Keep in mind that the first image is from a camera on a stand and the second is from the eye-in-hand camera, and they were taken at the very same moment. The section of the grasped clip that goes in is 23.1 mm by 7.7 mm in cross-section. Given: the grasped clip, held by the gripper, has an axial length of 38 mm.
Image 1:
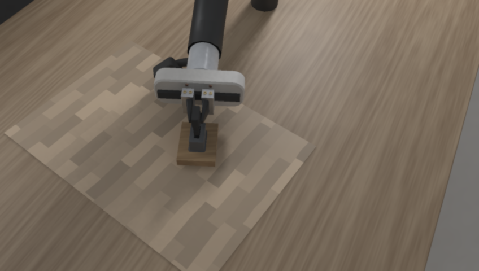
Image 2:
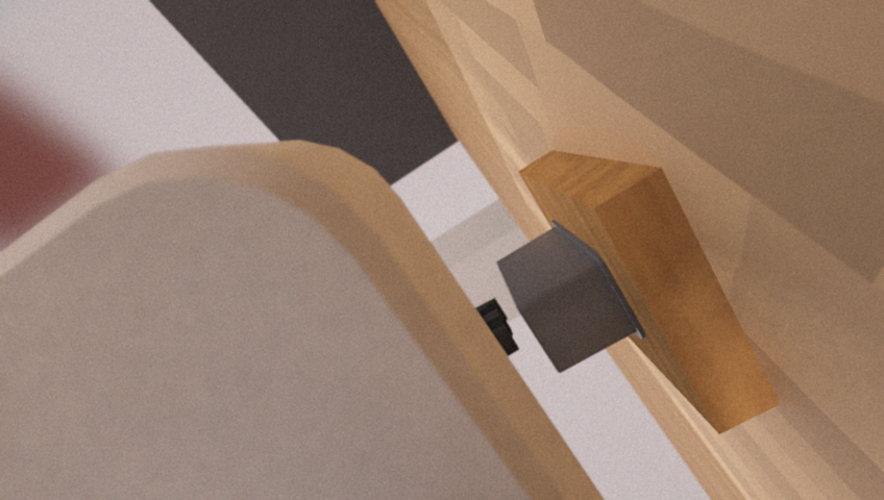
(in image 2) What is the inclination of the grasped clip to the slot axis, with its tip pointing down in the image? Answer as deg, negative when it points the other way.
0.7
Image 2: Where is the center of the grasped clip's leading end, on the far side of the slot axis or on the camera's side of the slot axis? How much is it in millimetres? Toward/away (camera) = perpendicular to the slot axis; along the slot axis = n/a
0.3 mm to the camera's side
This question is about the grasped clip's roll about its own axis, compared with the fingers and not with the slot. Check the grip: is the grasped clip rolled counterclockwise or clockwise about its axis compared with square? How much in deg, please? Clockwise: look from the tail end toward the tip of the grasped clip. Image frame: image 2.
0.0°
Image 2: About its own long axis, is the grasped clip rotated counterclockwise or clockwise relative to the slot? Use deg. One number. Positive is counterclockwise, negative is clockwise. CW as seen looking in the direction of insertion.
0.0
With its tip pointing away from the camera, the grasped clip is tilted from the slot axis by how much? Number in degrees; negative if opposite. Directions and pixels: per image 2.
0.4
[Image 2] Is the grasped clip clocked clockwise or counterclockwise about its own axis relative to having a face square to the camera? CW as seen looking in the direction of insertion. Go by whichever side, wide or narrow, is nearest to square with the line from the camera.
Clockwise
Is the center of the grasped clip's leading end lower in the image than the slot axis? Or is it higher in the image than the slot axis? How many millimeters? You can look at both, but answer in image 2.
0.1 mm lower
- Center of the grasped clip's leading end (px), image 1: [197, 129]
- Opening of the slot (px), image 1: [197, 131]
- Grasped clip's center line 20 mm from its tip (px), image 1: [196, 120]
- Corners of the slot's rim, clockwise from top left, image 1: [195, 125], [200, 125], [199, 138], [193, 138]
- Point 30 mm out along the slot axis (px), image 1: [196, 118]
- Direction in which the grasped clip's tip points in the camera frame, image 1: [-0.02, 0.61, 0.79]
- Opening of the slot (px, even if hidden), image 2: [523, 311]
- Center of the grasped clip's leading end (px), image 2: [506, 321]
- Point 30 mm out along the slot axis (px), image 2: [433, 362]
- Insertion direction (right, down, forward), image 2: [0.84, -0.52, -0.14]
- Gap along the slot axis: 5.6 mm
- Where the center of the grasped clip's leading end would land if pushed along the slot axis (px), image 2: [523, 311]
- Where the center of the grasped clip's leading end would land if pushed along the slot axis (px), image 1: [197, 131]
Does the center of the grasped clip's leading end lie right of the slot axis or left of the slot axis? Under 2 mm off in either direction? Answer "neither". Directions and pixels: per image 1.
neither
